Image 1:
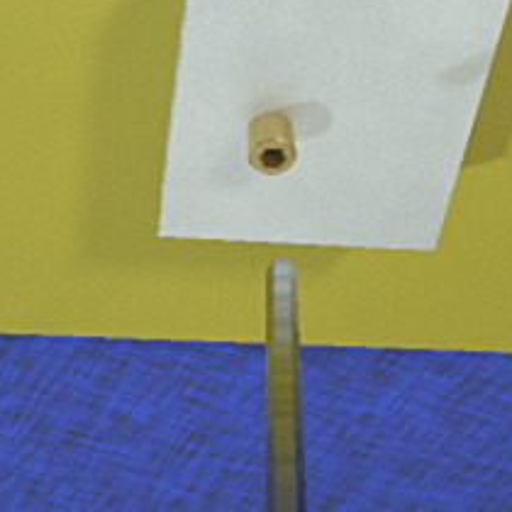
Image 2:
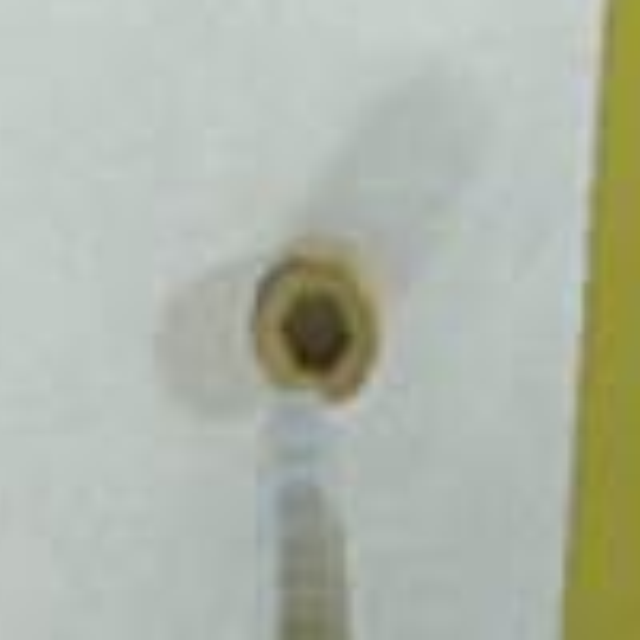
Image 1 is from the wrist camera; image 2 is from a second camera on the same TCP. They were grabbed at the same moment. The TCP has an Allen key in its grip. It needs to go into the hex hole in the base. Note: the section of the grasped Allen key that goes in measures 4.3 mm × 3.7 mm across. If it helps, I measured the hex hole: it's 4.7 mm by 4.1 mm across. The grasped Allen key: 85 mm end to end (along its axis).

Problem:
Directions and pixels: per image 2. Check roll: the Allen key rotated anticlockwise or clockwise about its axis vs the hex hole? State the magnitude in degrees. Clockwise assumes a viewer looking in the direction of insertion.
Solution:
9° anticlockwise
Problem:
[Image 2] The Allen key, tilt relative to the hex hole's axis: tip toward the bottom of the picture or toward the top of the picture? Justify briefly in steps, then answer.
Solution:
Tip at [298, 428]
10 mm back along its center line: [300, 524]
If it were straight, that would be at [287, 490]
The difference has a component of 33.8 px toward the bottom of the picture
At about 25.77 px/mm, that's 33.8 / 25.77 = 1.3 mm
Its tail end leans asin(1.3 / 10) = 7° that way, so its tip points toward the top of the picture
Answer: Up
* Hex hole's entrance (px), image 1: [272, 158]
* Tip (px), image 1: [281, 269]
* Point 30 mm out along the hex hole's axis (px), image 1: [287, 341]
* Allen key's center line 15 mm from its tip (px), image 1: [283, 369]
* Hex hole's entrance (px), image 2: [315, 333]
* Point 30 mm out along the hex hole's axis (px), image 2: [286, 495]
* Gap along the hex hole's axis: 19.7 mm
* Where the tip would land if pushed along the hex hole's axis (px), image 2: [315, 330]
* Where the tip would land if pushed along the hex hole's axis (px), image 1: [272, 158]
